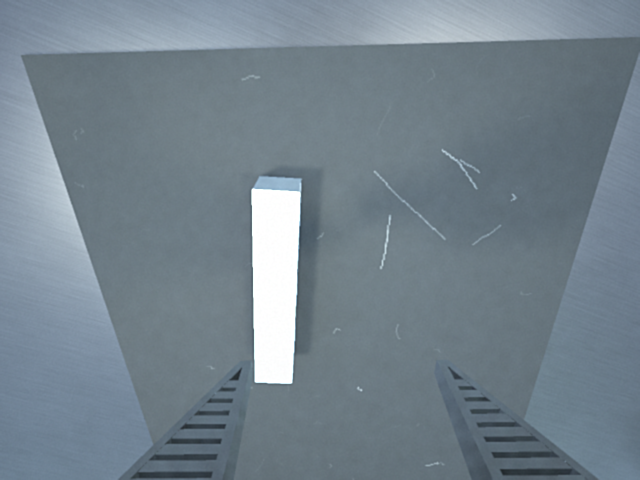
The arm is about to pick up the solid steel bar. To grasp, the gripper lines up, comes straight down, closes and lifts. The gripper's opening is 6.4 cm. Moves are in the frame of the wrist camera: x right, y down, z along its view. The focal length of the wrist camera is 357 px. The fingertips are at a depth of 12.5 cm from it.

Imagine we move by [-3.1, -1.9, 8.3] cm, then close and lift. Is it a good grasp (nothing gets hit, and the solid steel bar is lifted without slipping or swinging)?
Yes

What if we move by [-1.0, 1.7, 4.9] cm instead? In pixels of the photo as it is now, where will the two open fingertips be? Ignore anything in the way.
[252, 365] and [383, 365]

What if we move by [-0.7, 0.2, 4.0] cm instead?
[254, 340] and [392, 339]

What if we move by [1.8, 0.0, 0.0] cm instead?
[305, 367] and [487, 366]
